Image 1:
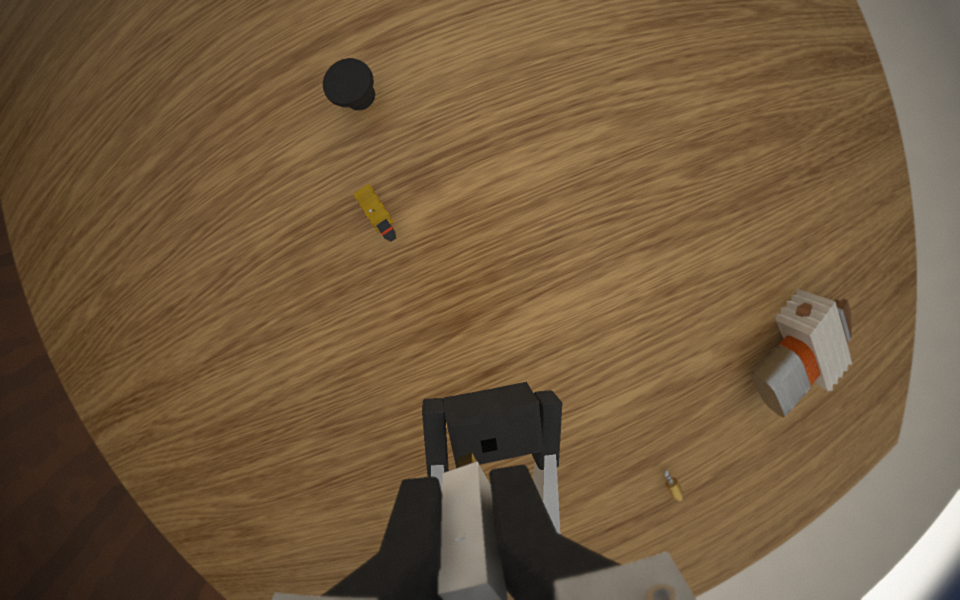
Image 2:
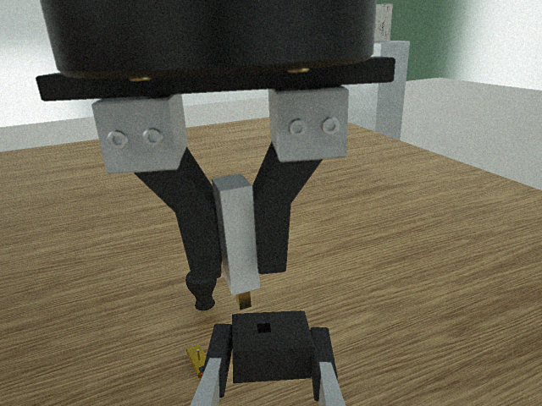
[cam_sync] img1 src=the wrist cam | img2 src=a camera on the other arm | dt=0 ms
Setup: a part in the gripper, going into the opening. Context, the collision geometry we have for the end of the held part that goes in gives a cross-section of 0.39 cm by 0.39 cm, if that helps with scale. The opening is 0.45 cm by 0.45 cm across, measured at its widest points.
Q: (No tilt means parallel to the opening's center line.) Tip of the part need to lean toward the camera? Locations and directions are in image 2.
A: Yes

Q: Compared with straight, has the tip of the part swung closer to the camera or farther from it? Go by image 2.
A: farther

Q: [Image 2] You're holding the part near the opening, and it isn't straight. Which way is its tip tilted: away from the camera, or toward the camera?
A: away

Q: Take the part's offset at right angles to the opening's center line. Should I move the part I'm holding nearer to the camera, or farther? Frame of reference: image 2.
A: I should move it nearer.

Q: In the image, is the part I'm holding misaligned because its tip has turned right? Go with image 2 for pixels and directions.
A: Yes

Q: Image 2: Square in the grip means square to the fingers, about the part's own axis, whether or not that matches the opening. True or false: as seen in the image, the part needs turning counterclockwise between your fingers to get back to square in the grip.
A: False

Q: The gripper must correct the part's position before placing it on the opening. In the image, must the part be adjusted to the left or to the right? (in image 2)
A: To the right

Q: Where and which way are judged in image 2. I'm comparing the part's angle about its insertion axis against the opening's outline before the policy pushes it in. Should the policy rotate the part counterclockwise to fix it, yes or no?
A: No.
